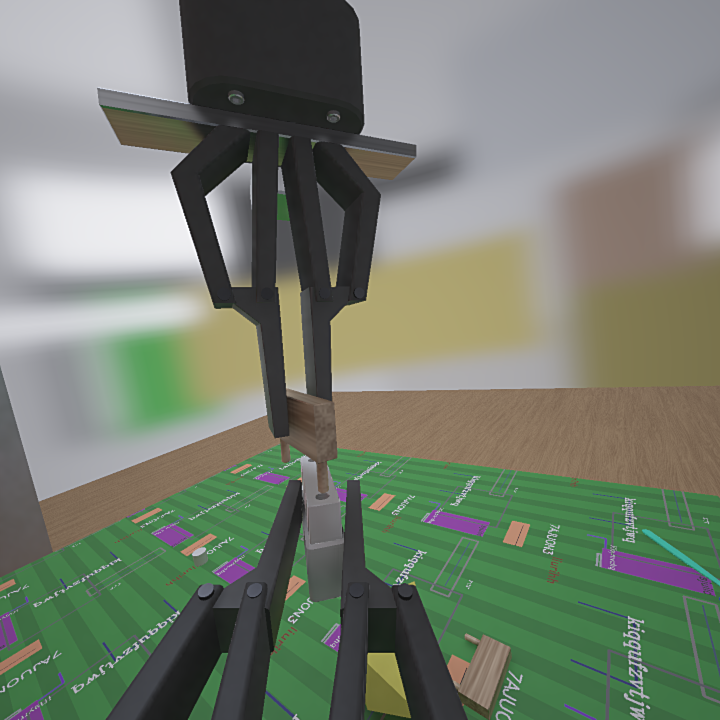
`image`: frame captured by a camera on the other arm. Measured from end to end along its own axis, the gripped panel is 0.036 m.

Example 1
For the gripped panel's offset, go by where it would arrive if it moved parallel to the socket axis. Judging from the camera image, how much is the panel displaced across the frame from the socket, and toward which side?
6.2 mm toward the left

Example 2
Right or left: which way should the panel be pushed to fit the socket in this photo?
It should be pushed to the right.

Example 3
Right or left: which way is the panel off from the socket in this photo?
It's off to the left.

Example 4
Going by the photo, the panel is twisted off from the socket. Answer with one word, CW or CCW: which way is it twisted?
CCW

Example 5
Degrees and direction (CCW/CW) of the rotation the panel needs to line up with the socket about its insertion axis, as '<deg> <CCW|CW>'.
20 CW

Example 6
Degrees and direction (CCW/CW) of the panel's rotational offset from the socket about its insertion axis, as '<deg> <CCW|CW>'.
20 CCW

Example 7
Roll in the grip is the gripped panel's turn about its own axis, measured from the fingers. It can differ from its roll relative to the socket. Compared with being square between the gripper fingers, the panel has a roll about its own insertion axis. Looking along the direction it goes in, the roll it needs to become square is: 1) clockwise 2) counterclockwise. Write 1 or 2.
1

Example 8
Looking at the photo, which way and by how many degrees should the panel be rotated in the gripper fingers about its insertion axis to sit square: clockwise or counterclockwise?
clockwise, 11°
